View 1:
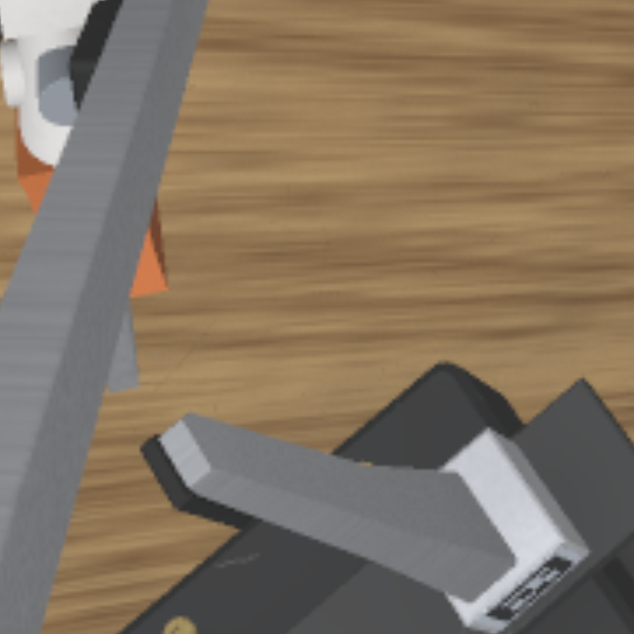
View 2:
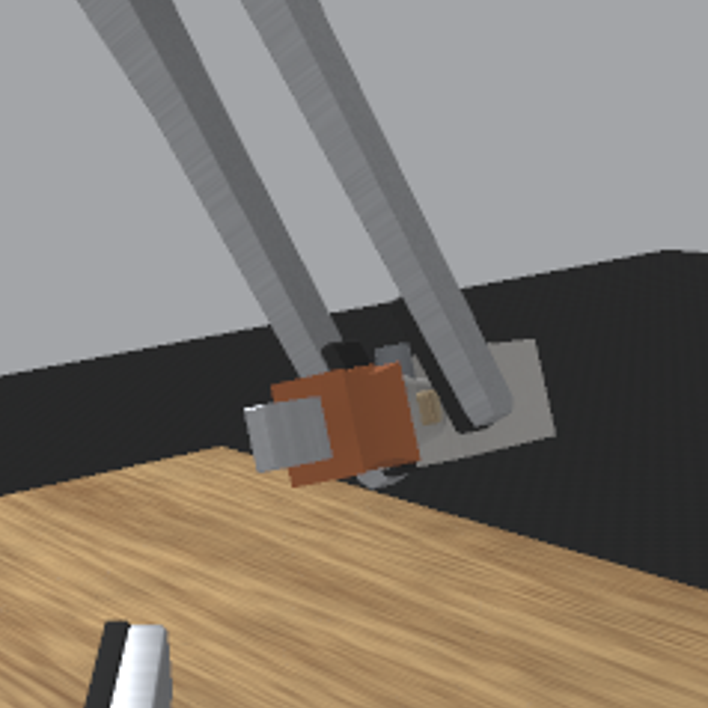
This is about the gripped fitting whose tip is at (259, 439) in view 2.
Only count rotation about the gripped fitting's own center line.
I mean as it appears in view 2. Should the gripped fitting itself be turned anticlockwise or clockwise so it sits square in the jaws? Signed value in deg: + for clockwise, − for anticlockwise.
-18

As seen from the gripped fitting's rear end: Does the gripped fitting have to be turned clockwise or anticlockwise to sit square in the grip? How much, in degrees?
18° clockwise

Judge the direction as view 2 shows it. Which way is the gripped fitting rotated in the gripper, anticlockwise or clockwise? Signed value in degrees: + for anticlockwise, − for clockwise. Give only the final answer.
-18

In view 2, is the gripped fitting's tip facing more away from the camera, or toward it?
toward

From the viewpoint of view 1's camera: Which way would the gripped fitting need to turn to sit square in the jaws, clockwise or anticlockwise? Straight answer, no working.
clockwise
